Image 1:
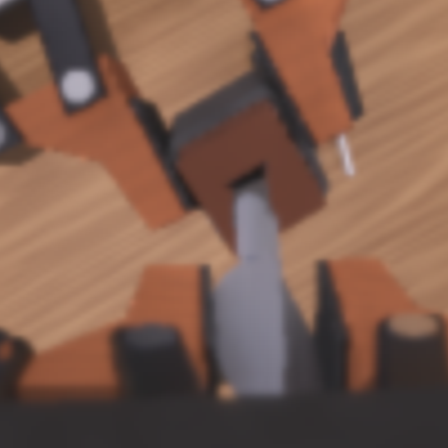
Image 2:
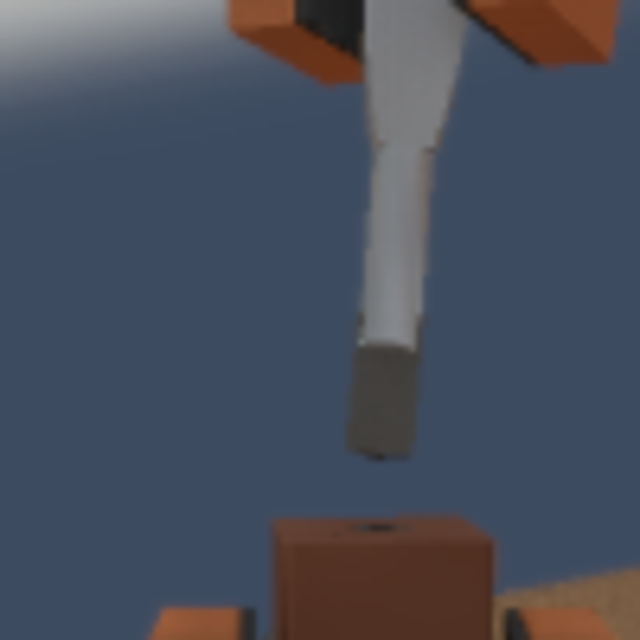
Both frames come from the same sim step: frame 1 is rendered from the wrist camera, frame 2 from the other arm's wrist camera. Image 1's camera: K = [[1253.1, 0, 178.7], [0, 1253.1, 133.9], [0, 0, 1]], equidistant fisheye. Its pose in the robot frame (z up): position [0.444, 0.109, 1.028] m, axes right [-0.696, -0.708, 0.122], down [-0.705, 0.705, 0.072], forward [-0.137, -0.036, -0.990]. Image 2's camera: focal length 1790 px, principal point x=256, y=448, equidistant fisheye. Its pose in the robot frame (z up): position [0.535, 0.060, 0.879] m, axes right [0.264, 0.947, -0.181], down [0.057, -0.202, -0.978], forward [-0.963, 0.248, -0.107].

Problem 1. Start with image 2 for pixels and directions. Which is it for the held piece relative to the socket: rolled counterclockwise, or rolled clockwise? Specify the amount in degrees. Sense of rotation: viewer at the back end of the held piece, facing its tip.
Can't tell exactly from this view: probably between 12 degrees clockwise and 17 degrees counterclockwise. A closer look or another angle would help.
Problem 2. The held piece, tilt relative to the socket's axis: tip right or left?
Left
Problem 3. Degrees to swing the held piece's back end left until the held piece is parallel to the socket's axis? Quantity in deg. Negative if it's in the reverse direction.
5
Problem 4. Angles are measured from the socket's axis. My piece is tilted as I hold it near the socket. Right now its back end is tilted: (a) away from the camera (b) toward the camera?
a
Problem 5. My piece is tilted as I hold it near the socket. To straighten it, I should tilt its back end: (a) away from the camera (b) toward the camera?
b
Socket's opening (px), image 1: x=252, y=184
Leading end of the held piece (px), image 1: x=253, y=192
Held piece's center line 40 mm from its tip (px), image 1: x=269, y=357
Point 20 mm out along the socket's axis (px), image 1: x=260, y=221
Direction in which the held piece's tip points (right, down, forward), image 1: [0.01, -0.40, 0.92]
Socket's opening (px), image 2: x=377, y=529
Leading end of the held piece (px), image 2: x=378, y=455
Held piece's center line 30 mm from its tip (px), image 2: x=410, y=78
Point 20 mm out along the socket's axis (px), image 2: x=376, y=264
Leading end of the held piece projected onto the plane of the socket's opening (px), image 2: x=378, y=529
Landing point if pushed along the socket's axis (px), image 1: x=251, y=183
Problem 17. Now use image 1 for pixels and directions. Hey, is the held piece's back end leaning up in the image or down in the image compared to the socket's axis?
Down
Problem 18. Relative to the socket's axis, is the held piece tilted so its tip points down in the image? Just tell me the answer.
No
